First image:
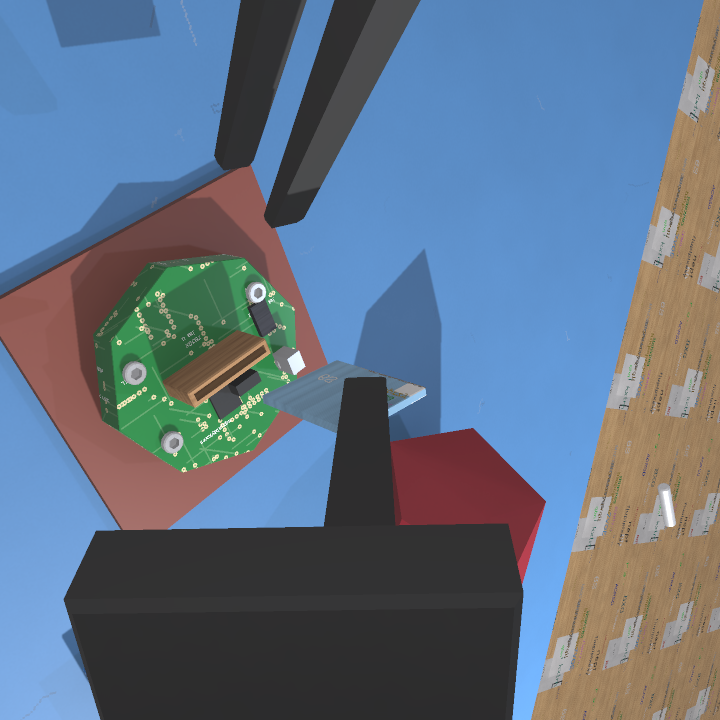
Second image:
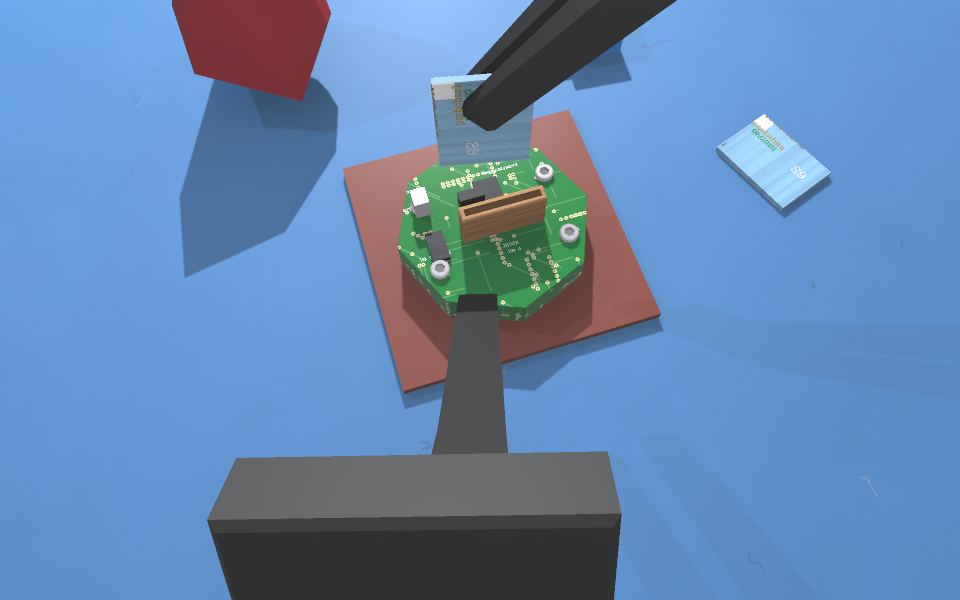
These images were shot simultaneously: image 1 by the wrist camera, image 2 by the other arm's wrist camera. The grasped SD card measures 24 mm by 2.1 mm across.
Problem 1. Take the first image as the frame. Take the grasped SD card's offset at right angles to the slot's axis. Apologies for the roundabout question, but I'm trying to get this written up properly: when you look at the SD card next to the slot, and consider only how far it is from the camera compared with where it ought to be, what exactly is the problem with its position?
It's too far from the camera
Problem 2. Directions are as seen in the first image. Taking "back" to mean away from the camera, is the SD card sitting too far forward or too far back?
too far back
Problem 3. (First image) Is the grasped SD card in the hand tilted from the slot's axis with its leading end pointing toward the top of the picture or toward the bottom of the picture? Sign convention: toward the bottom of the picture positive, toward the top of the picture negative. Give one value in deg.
0.0
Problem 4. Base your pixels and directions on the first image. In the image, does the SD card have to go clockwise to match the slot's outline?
No.
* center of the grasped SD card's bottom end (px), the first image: [301, 380]
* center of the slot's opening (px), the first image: [231, 372]
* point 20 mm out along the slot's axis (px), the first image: [275, 389]
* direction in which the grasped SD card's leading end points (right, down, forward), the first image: [-0.67, -0.19, 0.71]
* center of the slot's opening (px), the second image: [502, 202]
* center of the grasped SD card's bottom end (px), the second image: [484, 160]
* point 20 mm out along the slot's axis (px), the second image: [504, 163]
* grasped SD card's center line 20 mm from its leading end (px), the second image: [483, 111]
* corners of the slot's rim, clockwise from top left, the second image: [463, 209], [539, 188], [542, 195], [465, 216]
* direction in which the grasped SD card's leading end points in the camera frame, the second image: [0.01, 0.40, 0.92]
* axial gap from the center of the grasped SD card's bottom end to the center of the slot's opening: 23.8 mm
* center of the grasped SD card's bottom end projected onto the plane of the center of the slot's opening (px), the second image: [484, 206]
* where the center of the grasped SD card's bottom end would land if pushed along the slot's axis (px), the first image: [247, 361]
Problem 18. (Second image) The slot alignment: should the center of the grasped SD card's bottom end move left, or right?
right
